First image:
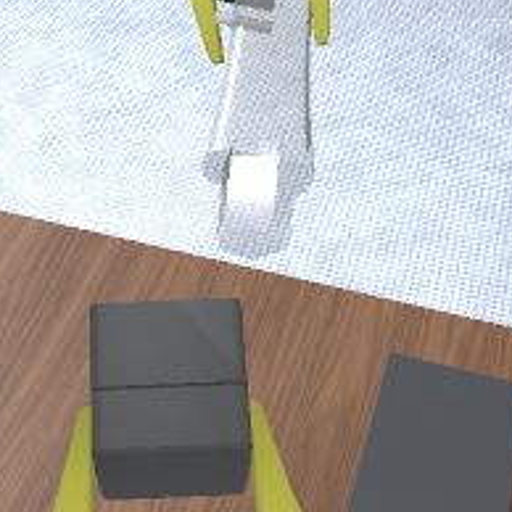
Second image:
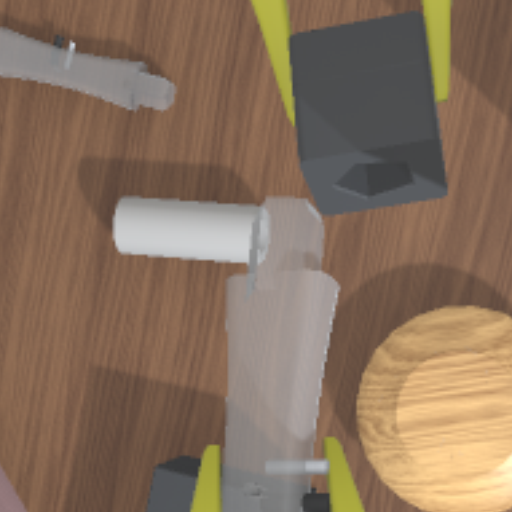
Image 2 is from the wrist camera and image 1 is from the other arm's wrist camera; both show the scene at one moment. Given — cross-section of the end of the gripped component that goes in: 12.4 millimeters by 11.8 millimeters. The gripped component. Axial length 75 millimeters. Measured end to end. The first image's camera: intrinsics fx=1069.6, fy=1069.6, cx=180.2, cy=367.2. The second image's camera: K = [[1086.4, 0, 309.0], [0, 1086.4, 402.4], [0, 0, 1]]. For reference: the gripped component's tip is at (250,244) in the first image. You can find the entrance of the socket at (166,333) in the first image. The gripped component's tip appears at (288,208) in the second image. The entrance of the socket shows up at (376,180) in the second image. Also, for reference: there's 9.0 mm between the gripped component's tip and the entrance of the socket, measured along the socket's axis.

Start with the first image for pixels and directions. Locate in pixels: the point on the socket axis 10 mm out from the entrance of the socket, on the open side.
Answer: (164,282)
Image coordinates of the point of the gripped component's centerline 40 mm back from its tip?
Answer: (269,49)
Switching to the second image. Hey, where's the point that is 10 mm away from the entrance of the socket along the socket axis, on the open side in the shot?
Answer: (382,231)
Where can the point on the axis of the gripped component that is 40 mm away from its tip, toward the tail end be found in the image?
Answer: (269,437)
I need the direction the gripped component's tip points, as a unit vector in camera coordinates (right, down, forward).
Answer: [0.07, -0.97, 0.25]
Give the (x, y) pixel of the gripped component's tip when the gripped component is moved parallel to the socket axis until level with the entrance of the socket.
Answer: (284,160)
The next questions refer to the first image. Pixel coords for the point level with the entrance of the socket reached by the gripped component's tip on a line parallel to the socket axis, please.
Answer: (255,293)
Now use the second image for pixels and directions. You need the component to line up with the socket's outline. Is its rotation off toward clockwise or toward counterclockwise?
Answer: It's off toward counterclockwise.
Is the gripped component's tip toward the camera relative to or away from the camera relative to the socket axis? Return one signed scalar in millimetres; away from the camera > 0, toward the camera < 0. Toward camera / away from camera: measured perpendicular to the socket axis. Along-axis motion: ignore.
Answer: -11.1
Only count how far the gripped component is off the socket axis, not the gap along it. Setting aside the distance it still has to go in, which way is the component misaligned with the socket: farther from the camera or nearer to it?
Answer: Nearer
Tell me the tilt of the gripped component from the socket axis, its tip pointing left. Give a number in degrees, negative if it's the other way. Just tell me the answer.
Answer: -9
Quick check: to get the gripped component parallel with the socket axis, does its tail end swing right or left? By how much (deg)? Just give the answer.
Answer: right, 9°
